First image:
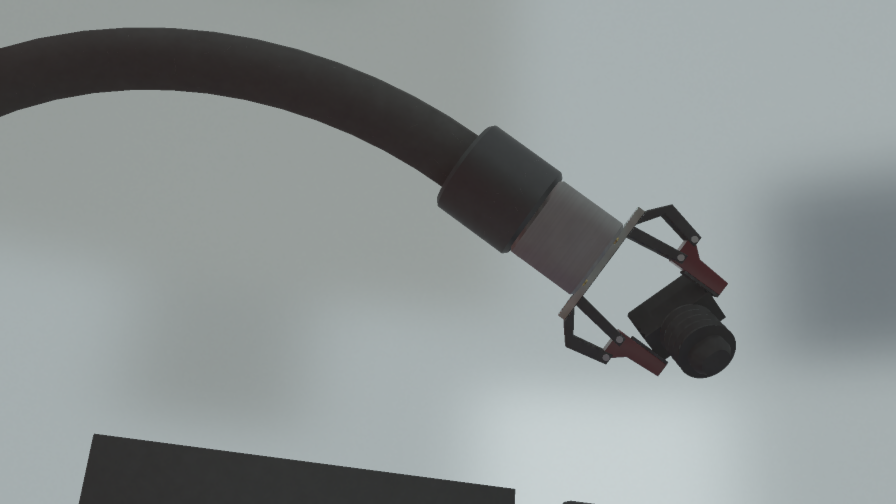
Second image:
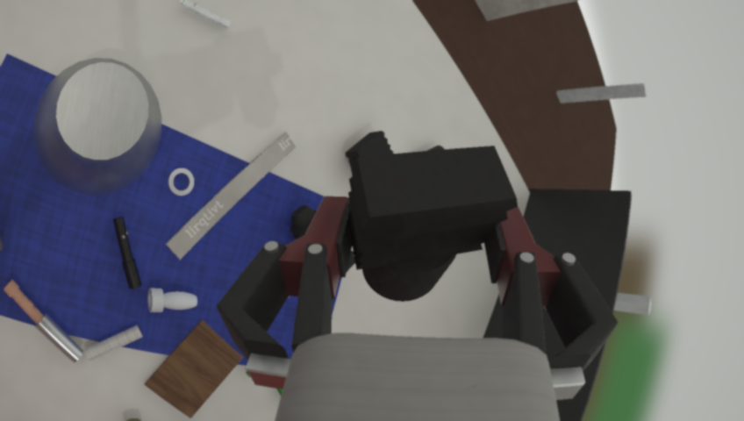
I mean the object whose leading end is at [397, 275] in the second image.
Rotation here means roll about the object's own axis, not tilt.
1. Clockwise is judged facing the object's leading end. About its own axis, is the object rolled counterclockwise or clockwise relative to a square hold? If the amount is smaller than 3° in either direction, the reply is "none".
clockwise

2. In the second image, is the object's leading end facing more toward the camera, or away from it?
away

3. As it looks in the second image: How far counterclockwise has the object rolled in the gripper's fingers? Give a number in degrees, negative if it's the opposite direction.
+15.5

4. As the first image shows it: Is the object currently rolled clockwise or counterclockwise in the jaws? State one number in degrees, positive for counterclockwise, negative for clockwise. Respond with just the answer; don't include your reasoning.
-15.5

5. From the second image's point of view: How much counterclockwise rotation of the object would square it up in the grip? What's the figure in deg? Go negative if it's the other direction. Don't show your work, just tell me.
-15.5
